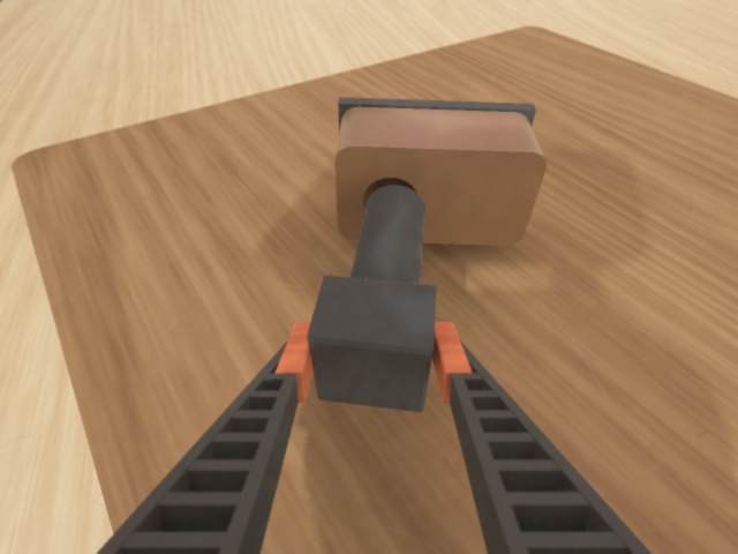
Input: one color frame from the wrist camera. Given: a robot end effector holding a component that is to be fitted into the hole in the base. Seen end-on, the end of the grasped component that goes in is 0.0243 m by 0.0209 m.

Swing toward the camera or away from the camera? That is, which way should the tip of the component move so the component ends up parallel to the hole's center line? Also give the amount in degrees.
away, 1°

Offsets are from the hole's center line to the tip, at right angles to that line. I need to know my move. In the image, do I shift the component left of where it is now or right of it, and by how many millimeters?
Left of it, 2.0 mm

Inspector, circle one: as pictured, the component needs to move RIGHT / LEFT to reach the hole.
Left

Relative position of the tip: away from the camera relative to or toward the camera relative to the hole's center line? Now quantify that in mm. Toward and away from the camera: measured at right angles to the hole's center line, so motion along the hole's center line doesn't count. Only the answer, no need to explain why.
toward, 4.3 mm

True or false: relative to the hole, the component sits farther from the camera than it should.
False

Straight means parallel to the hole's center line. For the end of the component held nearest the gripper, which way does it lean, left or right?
left

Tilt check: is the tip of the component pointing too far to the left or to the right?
right
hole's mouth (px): (390, 201)
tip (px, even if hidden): (396, 208)
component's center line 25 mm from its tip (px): (388, 256)
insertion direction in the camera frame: [0.03, -0.71, 0.70]
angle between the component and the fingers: 28°
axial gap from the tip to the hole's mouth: 9.8 mm
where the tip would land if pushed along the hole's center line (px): (395, 191)
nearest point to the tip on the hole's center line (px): (390, 217)
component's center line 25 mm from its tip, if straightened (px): (396, 256)
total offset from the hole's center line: 4.8 mm
